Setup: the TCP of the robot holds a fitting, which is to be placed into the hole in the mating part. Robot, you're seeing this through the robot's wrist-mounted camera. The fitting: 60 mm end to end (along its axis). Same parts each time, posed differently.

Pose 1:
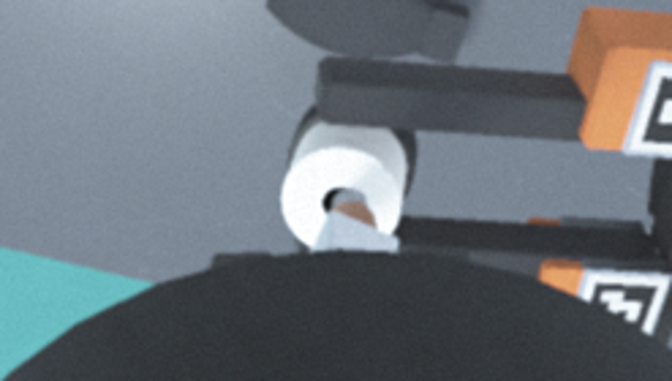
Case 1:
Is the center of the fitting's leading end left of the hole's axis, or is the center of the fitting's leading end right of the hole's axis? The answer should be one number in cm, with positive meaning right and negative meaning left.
+0.15

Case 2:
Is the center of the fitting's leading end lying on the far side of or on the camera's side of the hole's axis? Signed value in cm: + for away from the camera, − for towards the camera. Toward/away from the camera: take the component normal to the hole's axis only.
-0.09

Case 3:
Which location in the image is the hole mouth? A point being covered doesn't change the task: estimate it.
(340, 204)

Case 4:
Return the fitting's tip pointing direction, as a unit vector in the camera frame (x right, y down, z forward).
[0.06, -0.32, 0.95]

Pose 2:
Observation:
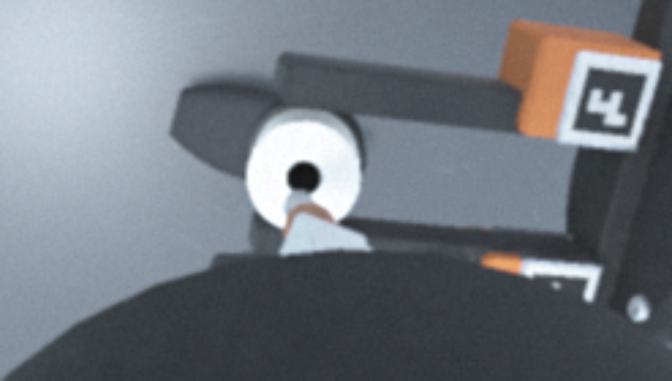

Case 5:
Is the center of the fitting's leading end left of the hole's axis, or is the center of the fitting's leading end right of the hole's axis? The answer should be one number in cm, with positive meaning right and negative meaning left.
-0.06

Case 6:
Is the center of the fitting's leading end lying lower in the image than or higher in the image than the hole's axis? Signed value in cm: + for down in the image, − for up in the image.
+0.18

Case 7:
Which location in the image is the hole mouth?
(303, 178)

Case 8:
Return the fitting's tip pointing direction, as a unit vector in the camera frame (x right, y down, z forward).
[-0.10, -0.31, 0.94]

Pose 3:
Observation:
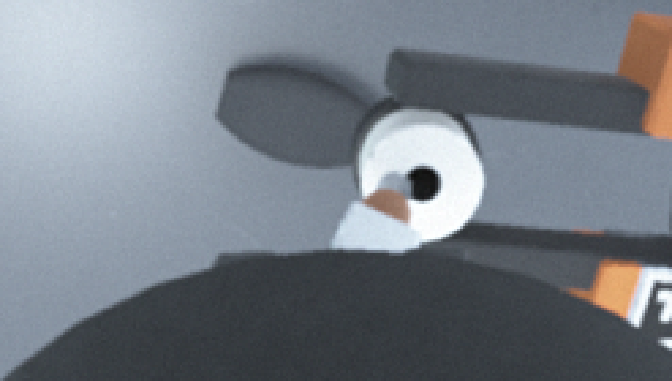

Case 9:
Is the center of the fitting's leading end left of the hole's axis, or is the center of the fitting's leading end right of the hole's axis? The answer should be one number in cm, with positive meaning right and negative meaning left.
-0.46

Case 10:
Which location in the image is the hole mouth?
(422, 184)

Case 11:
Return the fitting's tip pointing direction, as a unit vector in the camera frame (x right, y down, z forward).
[0.20, -0.37, 0.91]

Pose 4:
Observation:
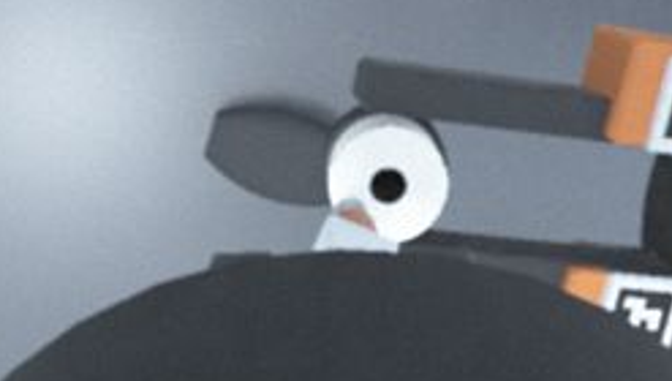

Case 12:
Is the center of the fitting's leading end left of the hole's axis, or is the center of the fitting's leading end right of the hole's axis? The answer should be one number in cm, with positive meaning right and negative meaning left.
-0.65

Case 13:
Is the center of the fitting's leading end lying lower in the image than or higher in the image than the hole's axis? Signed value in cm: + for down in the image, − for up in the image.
+0.36

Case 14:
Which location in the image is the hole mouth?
(388, 185)

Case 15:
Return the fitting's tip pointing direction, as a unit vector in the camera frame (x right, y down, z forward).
[0.06, -0.29, 0.96]

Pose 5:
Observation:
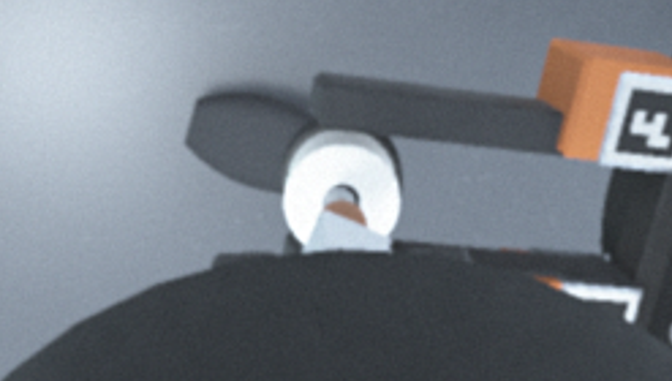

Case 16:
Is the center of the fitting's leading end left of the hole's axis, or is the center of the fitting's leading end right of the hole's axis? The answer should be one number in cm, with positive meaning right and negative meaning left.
-0.07

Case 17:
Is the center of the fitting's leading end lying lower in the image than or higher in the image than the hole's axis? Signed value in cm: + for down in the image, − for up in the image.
-0.16

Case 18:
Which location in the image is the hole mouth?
(341, 202)

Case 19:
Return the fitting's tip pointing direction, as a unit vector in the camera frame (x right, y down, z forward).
[0.02, -0.32, 0.95]

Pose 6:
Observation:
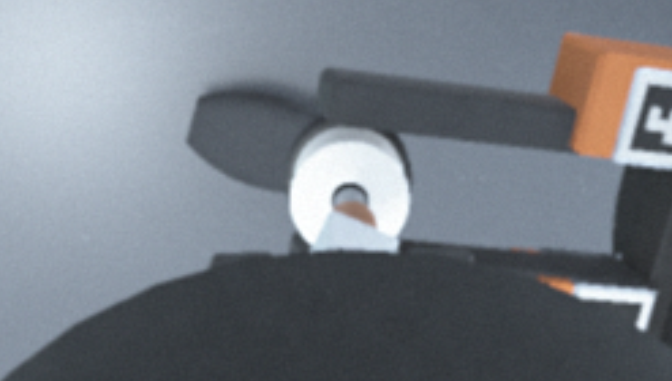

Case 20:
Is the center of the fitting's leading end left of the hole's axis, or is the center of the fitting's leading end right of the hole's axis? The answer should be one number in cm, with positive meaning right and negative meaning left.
0.00

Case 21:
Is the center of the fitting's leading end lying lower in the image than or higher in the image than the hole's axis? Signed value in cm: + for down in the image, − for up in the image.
0.00

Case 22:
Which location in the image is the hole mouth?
(349, 200)

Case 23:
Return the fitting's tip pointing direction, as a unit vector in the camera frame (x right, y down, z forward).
[0.06, -0.32, 0.95]
